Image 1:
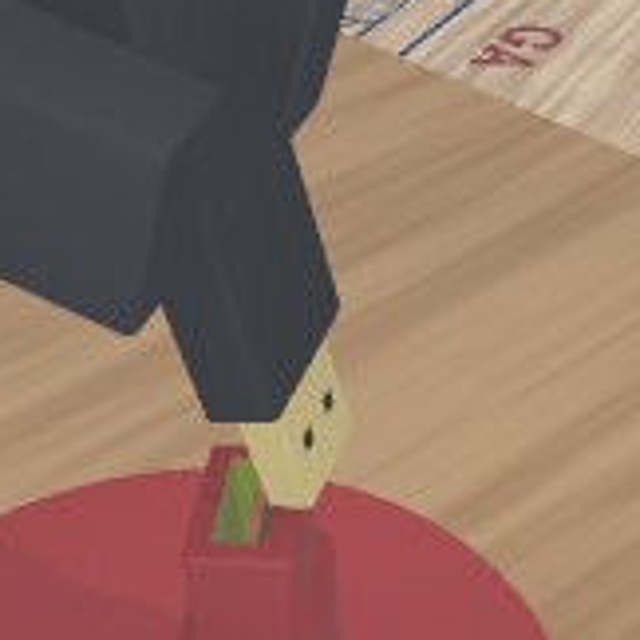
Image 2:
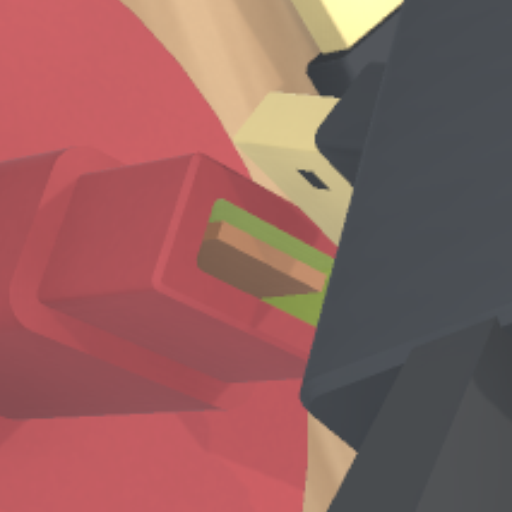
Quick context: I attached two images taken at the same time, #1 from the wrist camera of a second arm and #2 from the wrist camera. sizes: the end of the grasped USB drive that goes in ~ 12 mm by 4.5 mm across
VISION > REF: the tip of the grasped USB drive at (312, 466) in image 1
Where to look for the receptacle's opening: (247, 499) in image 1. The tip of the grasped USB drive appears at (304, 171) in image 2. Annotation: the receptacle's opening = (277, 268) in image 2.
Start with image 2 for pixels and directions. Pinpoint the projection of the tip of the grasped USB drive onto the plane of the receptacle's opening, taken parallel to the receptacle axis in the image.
(279, 175)
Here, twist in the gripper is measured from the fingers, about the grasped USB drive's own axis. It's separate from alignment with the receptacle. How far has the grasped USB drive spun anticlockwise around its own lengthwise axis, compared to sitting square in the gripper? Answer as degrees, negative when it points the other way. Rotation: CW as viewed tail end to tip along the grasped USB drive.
0
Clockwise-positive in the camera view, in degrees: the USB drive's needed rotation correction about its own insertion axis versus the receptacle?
-14°
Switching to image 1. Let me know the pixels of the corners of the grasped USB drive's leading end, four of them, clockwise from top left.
(312, 426), (354, 426), (312, 509), (269, 508)
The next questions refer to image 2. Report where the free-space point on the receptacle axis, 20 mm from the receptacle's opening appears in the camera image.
(492, 242)
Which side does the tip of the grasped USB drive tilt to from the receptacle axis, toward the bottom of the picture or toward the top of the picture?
Up
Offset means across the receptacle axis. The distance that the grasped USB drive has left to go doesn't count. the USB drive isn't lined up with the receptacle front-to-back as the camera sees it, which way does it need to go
forward, toward the camera
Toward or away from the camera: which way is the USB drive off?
Away from the camera
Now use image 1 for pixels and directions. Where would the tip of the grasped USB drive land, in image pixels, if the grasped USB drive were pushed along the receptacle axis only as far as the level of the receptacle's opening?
(314, 487)
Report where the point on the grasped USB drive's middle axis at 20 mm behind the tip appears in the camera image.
(250, 289)
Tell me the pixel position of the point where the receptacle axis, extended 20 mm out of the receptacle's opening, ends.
(228, 323)
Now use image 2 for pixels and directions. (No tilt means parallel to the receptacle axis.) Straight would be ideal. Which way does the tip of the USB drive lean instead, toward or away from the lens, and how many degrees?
Away from the lens, 6°
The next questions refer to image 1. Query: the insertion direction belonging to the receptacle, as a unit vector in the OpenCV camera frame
[0.07, 0.70, 0.71]
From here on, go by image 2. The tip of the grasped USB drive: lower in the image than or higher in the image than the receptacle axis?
Higher
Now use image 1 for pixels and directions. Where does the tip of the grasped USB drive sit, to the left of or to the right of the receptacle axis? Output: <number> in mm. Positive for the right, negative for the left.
6.5
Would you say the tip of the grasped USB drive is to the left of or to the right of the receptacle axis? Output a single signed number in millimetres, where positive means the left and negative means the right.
-6.5
